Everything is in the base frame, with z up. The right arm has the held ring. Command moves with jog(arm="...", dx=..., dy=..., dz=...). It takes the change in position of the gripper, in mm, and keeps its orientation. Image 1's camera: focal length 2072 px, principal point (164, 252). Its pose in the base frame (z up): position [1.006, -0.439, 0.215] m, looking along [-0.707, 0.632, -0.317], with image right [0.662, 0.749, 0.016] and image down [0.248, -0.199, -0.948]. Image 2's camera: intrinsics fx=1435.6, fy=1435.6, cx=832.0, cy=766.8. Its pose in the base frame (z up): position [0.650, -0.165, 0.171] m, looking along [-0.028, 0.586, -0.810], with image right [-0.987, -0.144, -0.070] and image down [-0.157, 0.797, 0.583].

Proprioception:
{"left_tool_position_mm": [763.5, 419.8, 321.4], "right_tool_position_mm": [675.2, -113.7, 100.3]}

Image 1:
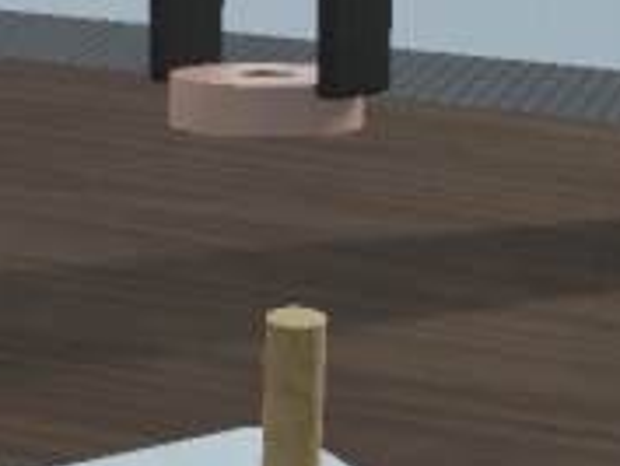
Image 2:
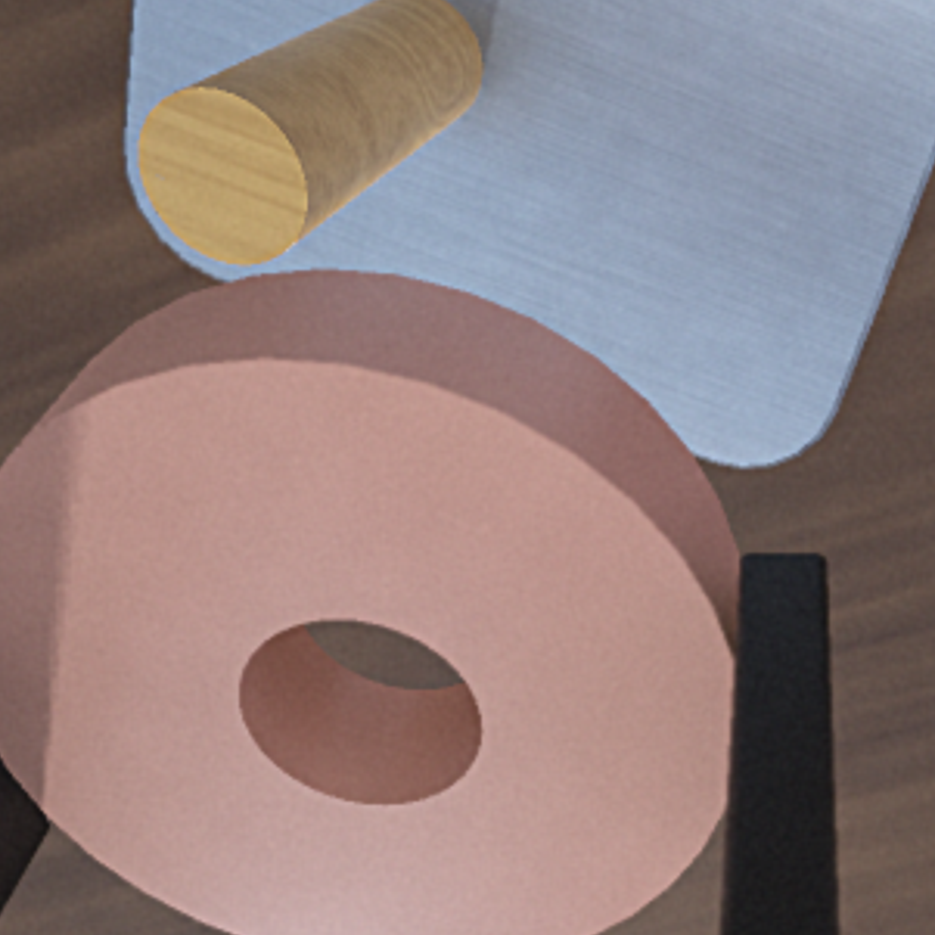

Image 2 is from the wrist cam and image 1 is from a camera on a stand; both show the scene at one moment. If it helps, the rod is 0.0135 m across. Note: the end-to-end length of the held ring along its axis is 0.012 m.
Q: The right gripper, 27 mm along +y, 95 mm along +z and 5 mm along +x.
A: jog(arm="right", dx=5.0, dy=27.0, dz=95.0)
